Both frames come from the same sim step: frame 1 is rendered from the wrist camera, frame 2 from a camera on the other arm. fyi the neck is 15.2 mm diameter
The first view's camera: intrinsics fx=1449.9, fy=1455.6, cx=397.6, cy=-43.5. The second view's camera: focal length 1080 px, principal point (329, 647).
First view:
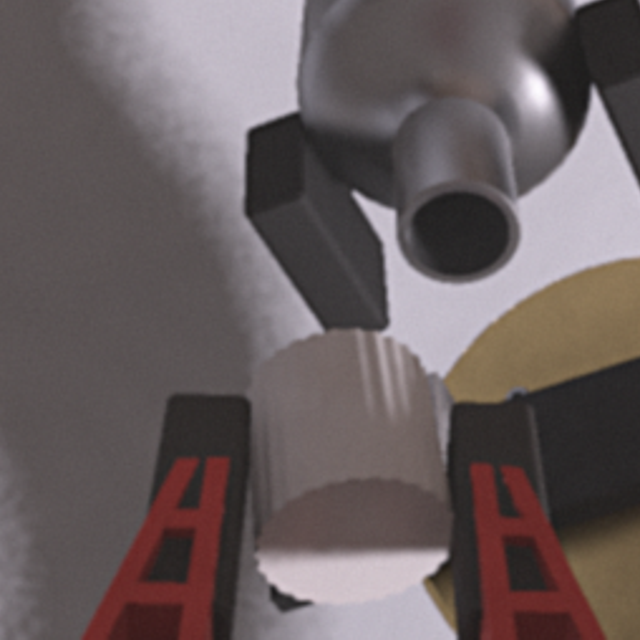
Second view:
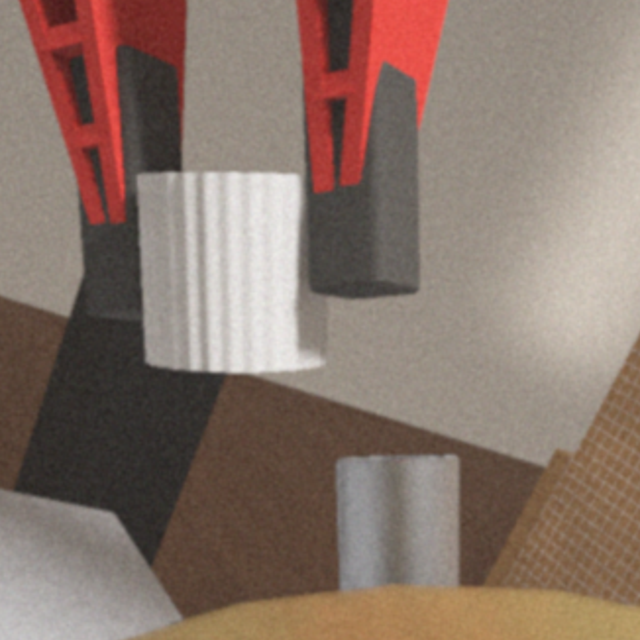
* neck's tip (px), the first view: (459, 234)
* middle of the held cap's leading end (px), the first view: (337, 393)
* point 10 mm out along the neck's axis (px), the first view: (463, 287)
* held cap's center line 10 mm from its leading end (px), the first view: (346, 464)
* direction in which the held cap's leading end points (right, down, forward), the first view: [-0.13, -0.54, 0.83]
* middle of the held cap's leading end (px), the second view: (237, 360)
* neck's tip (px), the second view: (396, 457)
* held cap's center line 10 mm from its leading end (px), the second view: (235, 270)
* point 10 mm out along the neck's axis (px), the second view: (395, 375)
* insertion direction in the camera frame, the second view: [0.03, 0.98, 0.20]
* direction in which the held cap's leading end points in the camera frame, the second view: [-0.01, 0.93, 0.36]
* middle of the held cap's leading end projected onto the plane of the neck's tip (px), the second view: (242, 463)
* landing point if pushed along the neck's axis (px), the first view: (339, 325)

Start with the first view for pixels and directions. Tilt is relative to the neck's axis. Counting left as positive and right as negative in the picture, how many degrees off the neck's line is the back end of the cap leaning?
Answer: -6°

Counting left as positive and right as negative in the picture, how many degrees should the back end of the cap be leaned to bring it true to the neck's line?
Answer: 6°

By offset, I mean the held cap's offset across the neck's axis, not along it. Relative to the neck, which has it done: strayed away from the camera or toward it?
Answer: away

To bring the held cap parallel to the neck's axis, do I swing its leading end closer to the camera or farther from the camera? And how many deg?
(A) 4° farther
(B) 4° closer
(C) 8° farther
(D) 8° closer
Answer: C

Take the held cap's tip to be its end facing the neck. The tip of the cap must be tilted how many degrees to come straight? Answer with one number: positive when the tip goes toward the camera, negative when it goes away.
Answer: -8°

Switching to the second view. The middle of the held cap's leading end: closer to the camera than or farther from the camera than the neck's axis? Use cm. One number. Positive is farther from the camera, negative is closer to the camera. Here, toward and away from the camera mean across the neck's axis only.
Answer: -0.55

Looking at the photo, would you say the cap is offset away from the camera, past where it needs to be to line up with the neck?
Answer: No
